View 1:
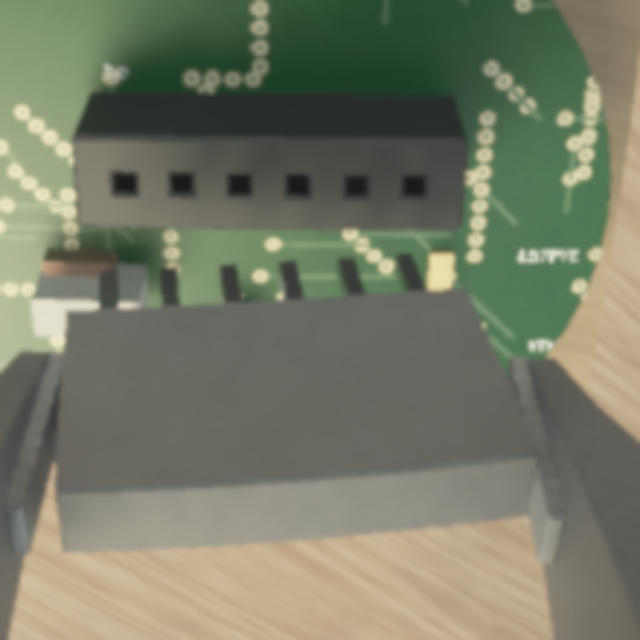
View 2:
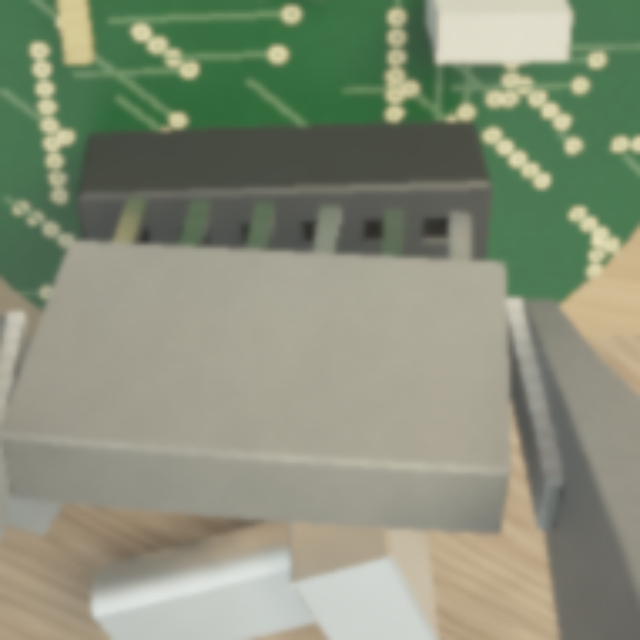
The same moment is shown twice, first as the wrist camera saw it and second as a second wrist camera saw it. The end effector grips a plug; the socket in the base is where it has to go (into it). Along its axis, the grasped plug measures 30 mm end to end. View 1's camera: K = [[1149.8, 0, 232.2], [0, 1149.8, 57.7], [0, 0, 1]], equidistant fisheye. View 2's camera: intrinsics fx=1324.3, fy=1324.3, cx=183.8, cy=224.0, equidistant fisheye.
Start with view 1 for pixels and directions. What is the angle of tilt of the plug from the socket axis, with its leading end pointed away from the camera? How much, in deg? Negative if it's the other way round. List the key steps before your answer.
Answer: Leading end at (257,270)
20 mm back along its center line: (285,419)
If it were straight, that would be at (248,418)
The difference has a component of 0.3 px further from the camera
At about 10.65 px/mm, that's 0.3 / 10.65 = 0.0 mm
Its back end leans asin(0.0 / 20) = 0° that way
Answer: 0
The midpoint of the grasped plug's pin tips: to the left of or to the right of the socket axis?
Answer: left
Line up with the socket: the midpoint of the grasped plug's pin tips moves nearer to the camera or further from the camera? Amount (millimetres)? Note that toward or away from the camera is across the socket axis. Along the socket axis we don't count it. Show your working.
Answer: View 1: leading end at (257,270), socket at (269,186)
View 2: leading end at (297,212), socket at (286,234)
Let g be the gap along the axis, d the offset away from view 1's camera, and s the offset to the right in view 1
s ≈ -0.6 mm
In view 1 it looks 7.2 mm out along the axis: 0.47 g + 0.88 d + 0.01 s = 7.2
In view 2 it looks -1.7 mm out along the axis: 0.6 g - 0.8 d - 0.05 s = -1.7
Solving: g = 4.7 mm, d = 5.7 mm
Answer: 5.7 mm nearer
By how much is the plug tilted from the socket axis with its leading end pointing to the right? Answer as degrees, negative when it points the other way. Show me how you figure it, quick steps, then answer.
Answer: Leading end at (257,270)
20 mm back along its center line: (285,419)
If it were straight, that would be at (248,418)
The difference has a component of 37.2 px to the right
At about 14.08 px/mm, that's 37.2 / 14.08 = 2.6 mm
Its back end leans asin(2.6 / 20) = 7° that way, so its leading end points to the left
Answer: -7
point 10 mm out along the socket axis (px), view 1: (266,246)
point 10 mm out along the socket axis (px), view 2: (289,311)
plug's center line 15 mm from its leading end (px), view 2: (276,336)
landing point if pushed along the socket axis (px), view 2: (295,178)
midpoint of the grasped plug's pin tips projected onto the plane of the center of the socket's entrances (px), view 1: (259,242)
